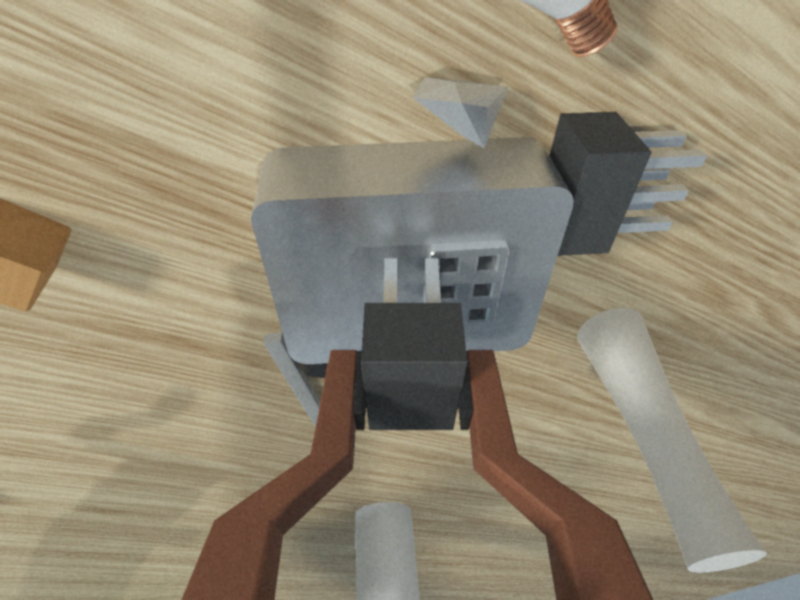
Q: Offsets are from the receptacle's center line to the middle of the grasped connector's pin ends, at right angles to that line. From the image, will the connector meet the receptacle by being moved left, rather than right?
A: No
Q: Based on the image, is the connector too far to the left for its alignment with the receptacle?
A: Yes
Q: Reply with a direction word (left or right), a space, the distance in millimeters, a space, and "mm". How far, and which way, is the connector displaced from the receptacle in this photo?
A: left 17 mm
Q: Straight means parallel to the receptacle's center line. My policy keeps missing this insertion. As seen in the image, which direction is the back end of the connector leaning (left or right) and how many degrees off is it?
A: Left, 5 degrees
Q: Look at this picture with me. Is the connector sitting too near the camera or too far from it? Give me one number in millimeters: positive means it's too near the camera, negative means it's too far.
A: +8 mm
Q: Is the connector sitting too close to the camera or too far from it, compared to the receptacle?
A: Too close
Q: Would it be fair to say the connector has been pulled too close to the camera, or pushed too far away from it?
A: pulled
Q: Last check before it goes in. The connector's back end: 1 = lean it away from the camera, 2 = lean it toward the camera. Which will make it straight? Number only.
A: 2
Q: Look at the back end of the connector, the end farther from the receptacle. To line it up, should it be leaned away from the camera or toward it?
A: Toward it
